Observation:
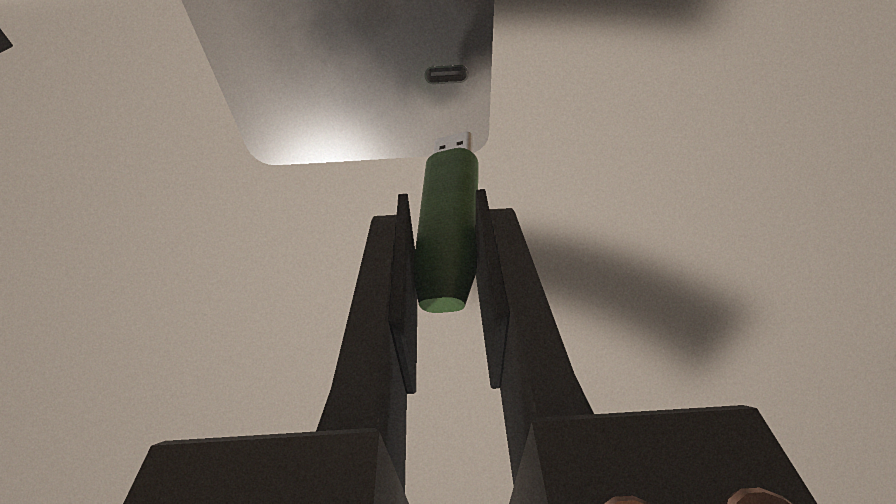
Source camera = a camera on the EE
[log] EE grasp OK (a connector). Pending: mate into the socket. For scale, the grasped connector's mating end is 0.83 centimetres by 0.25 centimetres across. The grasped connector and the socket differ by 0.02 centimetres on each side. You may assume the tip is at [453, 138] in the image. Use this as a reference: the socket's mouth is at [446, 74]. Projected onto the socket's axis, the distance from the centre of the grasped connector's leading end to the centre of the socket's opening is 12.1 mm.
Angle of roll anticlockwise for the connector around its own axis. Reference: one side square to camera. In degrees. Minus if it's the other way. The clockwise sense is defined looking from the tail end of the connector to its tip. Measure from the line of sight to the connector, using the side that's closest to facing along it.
22
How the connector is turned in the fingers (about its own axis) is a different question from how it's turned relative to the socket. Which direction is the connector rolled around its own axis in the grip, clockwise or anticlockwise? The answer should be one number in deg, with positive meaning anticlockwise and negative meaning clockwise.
18
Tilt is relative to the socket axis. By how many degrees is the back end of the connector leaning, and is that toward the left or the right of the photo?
7°, toward the left.
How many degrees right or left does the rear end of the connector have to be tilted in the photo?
7° right.
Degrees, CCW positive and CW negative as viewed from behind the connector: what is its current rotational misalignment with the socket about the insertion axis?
17°
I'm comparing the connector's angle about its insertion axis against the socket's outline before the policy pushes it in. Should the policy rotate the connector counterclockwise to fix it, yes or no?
No.
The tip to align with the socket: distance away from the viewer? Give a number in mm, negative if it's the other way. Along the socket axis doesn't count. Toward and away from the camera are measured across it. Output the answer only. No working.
-8.6
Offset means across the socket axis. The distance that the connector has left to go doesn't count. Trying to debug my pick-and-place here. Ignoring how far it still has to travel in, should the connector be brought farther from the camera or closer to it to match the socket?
Closer
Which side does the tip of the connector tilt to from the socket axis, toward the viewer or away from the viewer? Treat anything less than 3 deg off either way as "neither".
toward
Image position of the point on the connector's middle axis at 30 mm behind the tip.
[445, 261]
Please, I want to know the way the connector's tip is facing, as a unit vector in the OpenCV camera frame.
[0.06, -0.83, 0.55]
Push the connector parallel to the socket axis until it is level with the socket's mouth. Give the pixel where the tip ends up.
[450, 113]
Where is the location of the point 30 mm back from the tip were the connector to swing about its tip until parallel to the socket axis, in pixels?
[465, 234]
